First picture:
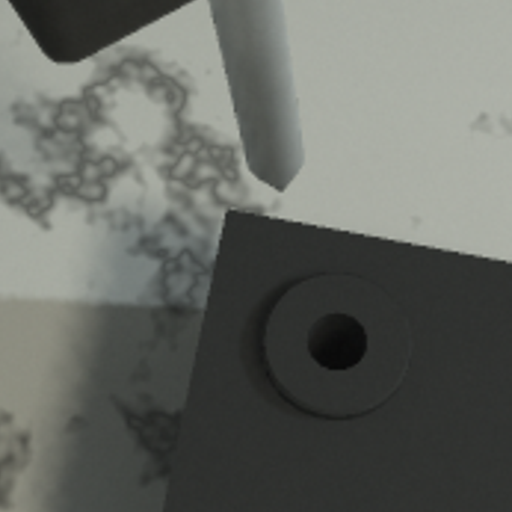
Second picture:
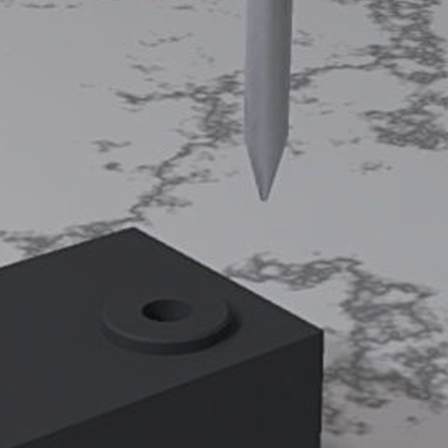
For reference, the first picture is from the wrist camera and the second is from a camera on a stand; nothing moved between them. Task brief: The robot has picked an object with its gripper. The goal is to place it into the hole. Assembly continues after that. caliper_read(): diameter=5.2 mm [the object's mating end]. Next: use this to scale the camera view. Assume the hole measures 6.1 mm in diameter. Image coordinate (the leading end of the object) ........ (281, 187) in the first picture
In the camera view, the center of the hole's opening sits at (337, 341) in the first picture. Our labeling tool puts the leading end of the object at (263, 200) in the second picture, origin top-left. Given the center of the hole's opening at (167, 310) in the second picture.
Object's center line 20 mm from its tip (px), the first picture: (264, 98)
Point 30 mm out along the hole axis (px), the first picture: (352, 226)
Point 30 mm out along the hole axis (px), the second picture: (167, 75)
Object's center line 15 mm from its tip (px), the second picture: (267, 76)
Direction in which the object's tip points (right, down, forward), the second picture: [-0.06, 0.96, 0.28]
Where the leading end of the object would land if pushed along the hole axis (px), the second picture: (261, 318)
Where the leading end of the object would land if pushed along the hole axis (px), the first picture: (279, 249)
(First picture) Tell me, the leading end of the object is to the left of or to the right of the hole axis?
Left
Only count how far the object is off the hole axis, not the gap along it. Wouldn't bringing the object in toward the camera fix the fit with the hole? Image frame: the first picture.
Yes
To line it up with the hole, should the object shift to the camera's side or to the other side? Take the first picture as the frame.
the camera's side
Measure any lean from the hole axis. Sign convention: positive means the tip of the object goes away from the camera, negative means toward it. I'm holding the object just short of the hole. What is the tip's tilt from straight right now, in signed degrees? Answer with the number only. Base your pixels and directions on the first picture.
3
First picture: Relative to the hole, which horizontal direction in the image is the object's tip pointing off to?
Right
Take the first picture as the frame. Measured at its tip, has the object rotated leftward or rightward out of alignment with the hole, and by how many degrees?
Rightward, 4°
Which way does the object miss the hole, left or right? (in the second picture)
right
